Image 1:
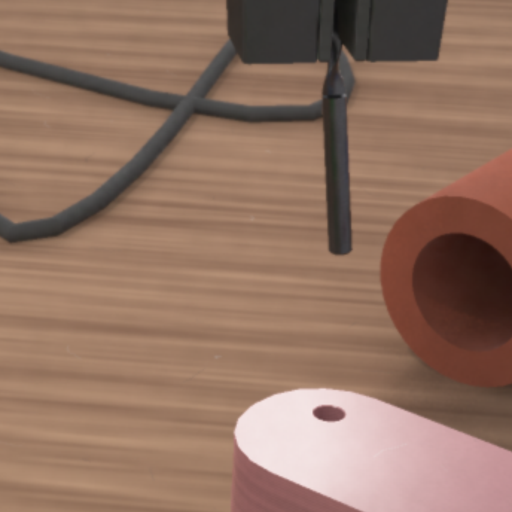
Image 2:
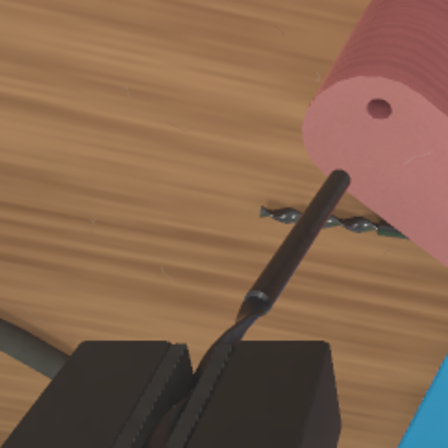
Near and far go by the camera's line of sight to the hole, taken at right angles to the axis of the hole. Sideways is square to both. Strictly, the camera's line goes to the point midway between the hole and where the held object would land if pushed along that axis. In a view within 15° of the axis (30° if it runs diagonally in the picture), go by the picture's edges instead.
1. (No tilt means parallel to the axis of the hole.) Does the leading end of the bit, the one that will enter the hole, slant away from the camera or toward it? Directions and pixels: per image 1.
toward

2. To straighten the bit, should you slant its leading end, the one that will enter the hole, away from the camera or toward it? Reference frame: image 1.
away

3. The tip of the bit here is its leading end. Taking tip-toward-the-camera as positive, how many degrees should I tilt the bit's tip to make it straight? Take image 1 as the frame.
-7 degrees

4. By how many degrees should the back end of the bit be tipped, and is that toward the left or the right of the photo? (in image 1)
6°, toward the right.

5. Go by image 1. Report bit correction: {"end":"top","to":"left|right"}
{"end":"top","to":"right"}

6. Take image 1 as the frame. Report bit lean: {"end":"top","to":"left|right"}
{"end":"top","to":"left"}

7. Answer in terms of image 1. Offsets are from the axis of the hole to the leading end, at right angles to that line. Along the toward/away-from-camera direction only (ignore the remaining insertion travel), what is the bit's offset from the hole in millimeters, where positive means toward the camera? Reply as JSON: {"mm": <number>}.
{"mm": -6.5}

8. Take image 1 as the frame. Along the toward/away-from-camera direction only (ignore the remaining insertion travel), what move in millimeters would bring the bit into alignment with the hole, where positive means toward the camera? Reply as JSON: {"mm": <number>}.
{"mm": 6.5}

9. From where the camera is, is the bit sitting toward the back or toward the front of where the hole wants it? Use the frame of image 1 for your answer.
back
